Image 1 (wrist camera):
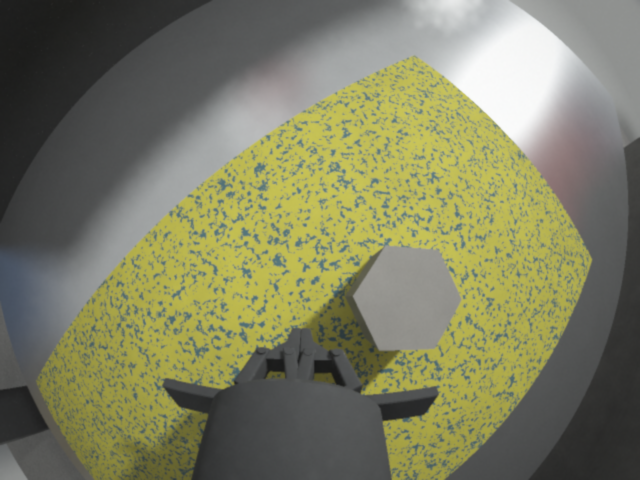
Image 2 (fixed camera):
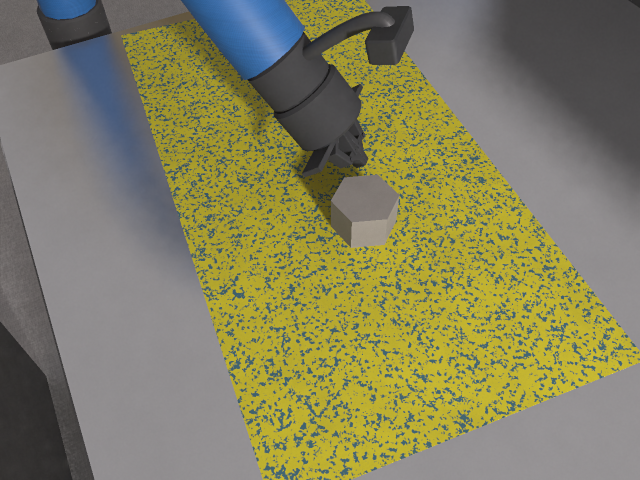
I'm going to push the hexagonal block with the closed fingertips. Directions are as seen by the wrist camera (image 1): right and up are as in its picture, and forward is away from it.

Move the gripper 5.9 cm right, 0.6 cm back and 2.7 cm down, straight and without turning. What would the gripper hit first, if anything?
Nothing
